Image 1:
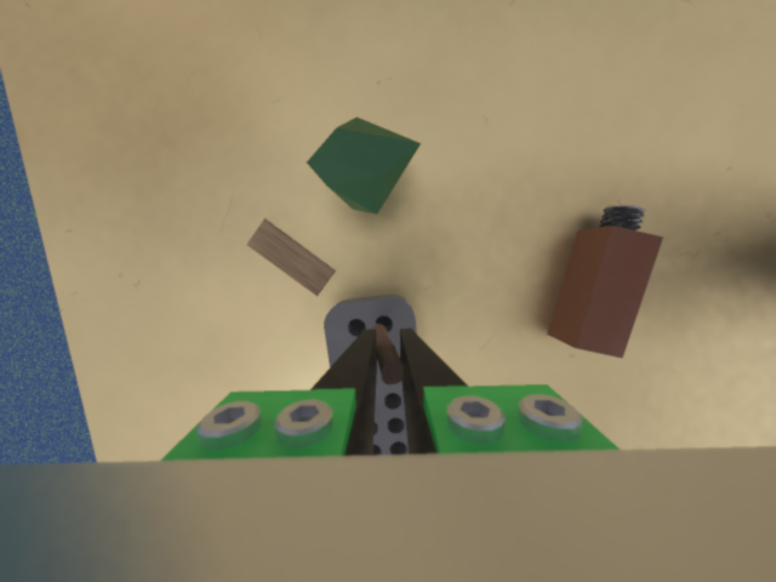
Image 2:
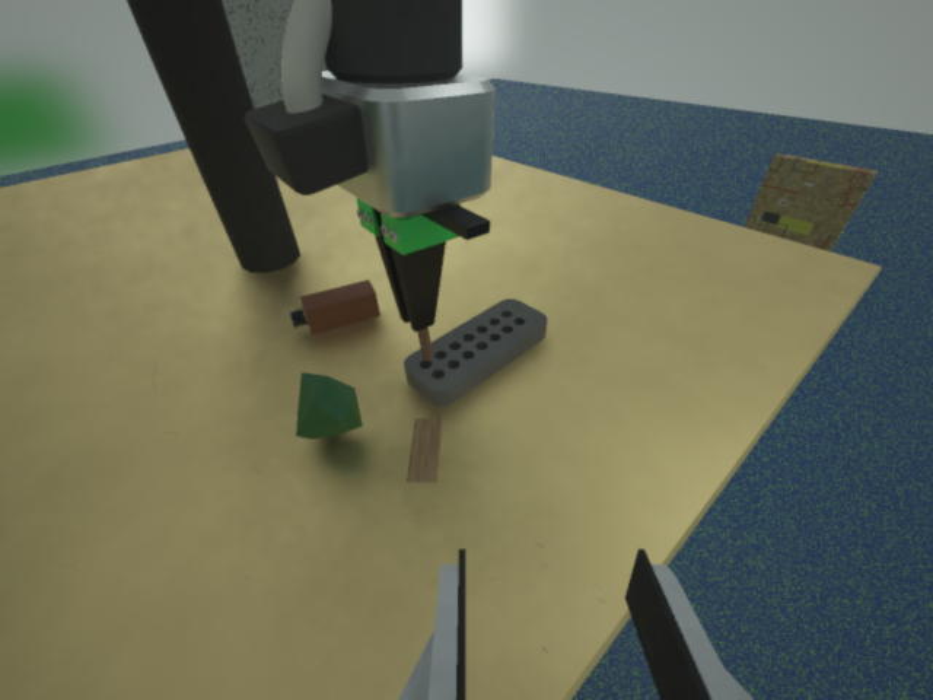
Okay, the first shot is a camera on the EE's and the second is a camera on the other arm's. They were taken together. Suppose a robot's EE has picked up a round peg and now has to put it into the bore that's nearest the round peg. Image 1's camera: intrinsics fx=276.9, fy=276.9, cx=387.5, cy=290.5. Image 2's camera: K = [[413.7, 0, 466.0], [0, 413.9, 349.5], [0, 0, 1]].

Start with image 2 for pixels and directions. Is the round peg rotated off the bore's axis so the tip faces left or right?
Right
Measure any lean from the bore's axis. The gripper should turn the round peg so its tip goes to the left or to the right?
So the tip goes to the left.
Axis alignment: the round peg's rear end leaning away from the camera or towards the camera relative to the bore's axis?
Away
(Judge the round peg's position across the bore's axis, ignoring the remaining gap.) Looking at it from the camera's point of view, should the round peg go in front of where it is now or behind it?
behind
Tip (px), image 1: x=378, y=331
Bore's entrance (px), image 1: x=383, y=324
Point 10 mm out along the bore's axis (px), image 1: x=383, y=330
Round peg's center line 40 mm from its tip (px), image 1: x=390, y=364
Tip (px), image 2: x=428, y=357
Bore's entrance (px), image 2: x=425, y=364
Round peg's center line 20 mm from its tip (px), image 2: x=423, y=332
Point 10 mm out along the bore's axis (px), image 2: x=424, y=353
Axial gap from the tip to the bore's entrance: 6.6 mm
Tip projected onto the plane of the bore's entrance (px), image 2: x=429, y=365
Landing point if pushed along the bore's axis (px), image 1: x=378, y=327
